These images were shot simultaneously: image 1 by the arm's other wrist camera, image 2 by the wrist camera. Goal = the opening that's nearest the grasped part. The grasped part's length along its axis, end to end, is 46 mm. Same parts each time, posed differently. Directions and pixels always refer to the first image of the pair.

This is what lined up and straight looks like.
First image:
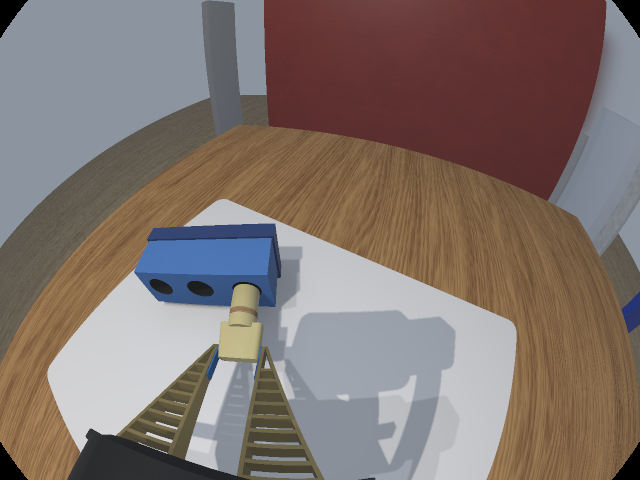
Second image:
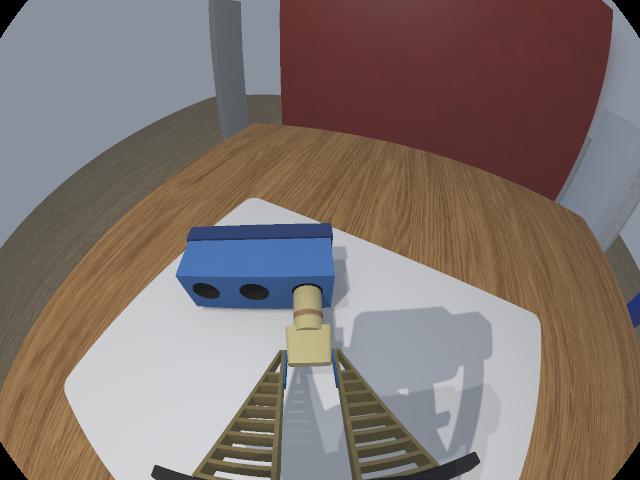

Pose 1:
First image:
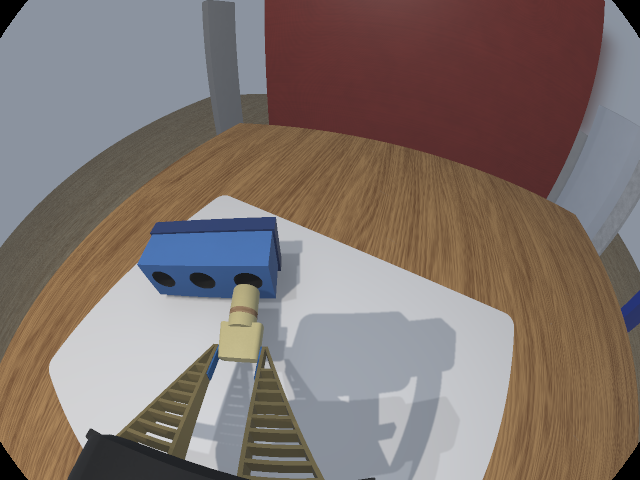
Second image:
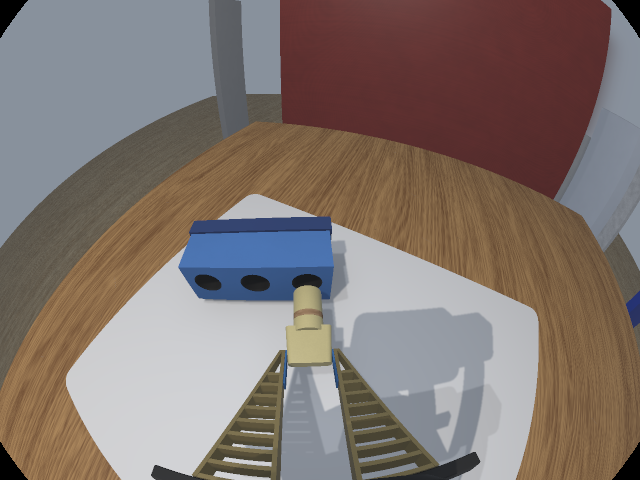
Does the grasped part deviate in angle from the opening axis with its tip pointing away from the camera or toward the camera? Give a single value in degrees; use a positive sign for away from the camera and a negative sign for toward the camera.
0

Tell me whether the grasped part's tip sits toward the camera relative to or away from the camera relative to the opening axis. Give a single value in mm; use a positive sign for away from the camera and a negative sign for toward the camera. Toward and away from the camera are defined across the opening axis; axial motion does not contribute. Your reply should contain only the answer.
0.3

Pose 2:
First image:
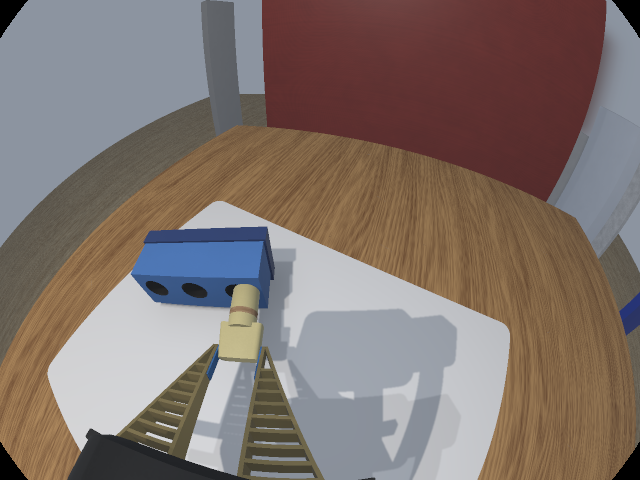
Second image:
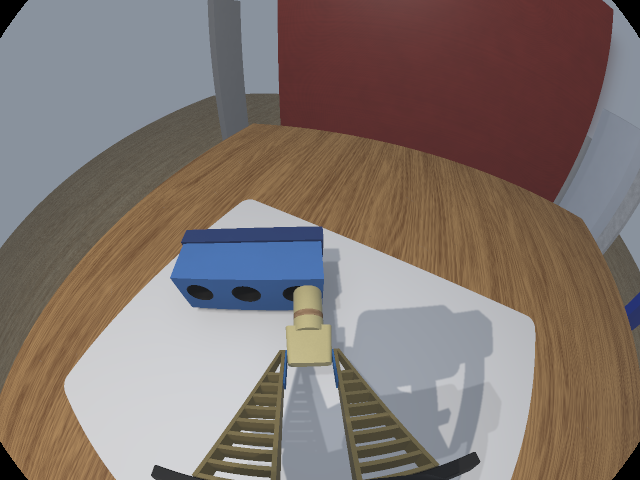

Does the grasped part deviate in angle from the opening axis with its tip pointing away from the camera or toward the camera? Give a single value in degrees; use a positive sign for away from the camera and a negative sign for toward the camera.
0

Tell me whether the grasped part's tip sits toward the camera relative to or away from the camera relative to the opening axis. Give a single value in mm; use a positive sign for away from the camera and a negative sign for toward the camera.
-5.2
